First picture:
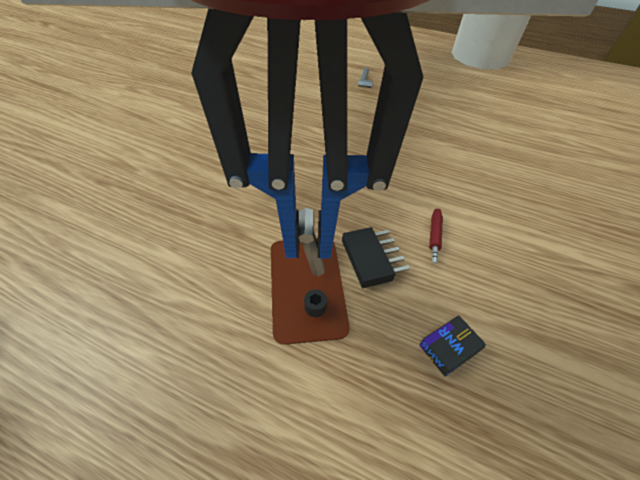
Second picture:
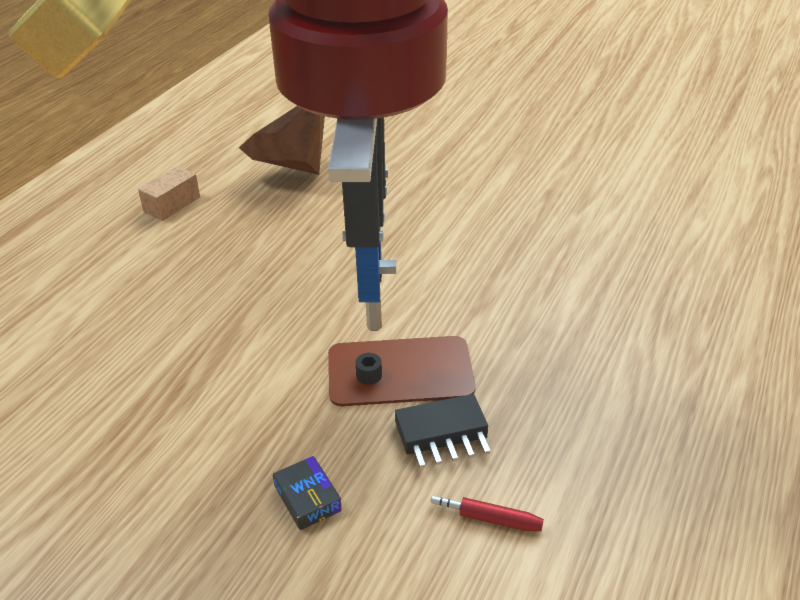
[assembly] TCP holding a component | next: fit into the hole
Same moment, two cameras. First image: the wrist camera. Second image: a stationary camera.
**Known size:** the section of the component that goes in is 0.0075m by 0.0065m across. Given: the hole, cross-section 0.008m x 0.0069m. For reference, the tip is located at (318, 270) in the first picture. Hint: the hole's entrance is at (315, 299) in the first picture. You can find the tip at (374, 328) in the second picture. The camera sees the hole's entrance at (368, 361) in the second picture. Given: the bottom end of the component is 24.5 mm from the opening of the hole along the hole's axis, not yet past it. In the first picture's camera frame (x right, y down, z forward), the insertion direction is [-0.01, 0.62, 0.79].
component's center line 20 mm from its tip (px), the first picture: (311, 249)
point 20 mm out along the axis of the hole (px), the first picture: (316, 281)
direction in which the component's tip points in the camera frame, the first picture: [0.17, 0.59, 0.79]
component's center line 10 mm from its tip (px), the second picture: (373, 310)
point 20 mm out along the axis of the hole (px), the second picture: (367, 333)
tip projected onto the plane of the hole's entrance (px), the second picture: (375, 363)
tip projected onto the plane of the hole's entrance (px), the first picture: (317, 293)

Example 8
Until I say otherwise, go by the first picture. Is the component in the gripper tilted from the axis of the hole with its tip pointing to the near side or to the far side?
far side

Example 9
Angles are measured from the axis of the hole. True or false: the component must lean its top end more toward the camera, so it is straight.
False

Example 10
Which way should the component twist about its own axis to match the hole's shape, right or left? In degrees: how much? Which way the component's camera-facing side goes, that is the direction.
right, 7°

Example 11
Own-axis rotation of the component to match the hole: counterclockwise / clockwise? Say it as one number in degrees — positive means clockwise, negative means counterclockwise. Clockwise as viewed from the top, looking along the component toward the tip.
-7

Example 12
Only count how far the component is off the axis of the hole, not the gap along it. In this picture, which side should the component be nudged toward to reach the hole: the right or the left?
It should be nudged toward the left.

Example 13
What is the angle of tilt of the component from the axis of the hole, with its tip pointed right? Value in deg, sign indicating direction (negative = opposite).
11

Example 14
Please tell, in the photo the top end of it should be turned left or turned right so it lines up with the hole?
right

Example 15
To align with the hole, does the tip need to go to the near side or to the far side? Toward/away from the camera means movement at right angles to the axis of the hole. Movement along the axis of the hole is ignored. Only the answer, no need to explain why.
near side

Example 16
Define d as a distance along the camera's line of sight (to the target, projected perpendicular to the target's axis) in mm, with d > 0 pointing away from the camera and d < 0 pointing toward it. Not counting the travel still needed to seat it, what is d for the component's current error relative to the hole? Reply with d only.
4

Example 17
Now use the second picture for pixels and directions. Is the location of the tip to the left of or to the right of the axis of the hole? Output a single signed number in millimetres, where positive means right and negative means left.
4

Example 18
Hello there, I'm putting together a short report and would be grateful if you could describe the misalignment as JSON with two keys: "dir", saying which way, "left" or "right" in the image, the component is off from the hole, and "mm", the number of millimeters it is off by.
{"dir": "right", "mm": 4}

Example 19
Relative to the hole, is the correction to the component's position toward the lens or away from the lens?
Away from the lens

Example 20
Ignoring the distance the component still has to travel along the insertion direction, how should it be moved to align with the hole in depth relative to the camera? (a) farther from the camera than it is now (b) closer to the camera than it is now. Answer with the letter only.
a
